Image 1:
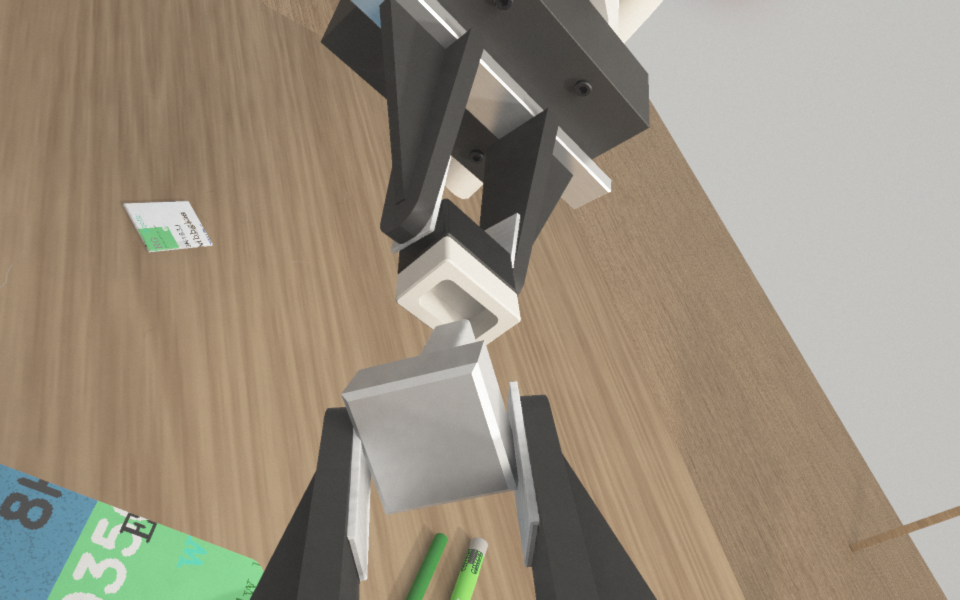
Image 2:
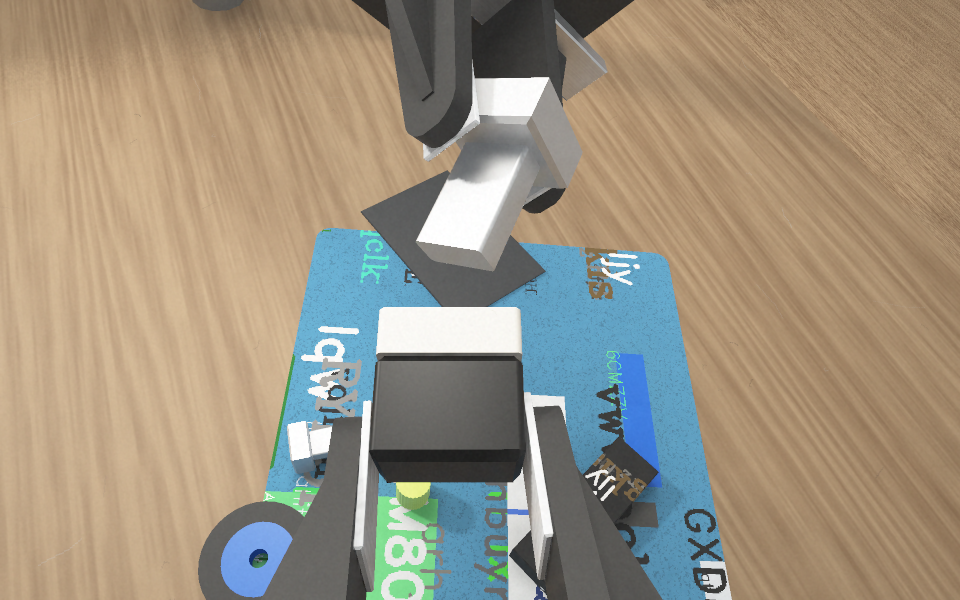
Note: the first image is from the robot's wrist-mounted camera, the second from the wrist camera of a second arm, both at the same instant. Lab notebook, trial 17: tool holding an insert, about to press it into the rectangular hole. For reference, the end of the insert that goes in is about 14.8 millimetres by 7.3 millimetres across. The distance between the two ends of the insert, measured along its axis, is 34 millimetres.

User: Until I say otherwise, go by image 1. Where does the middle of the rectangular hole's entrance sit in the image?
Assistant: (459, 311)
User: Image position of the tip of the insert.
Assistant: (461, 357)
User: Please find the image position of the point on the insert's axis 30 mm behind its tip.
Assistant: (433, 432)
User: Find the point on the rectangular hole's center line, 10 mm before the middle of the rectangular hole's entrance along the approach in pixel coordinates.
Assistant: (460, 343)
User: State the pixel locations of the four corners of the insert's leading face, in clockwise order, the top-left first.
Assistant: (432, 326), (468, 318), (490, 387), (454, 395)
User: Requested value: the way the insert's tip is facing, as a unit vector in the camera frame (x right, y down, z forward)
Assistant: [0.11, -0.29, 0.95]
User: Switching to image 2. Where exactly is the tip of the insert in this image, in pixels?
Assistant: (454, 256)
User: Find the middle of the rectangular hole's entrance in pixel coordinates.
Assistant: (451, 327)
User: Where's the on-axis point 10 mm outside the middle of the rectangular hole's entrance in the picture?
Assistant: (452, 277)
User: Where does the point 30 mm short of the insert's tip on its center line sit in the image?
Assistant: (515, 128)
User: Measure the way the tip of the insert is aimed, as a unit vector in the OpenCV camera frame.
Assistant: [-0.39, 0.86, -0.32]
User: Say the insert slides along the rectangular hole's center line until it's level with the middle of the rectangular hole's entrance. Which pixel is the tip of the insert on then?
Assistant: (453, 326)
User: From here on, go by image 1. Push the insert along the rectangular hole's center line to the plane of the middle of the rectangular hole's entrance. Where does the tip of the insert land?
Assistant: (459, 309)
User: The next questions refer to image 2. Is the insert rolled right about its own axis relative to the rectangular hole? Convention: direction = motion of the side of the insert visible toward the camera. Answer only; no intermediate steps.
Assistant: no
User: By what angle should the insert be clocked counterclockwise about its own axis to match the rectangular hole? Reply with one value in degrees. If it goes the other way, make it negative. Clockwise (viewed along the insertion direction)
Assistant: 25
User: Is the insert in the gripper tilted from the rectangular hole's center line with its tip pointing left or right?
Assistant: left
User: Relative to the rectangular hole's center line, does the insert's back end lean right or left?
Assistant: right
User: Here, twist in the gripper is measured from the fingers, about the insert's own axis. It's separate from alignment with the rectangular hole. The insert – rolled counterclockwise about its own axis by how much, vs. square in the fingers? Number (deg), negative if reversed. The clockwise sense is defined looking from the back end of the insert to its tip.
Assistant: 15
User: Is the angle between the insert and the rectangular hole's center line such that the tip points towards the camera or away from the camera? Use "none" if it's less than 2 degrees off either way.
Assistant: away
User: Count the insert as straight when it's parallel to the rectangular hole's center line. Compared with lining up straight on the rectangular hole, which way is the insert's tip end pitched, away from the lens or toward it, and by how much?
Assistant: Away from the lens, 10°
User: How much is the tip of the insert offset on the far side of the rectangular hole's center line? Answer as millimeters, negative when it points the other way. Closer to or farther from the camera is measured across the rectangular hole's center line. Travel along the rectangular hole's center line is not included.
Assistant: -0.4
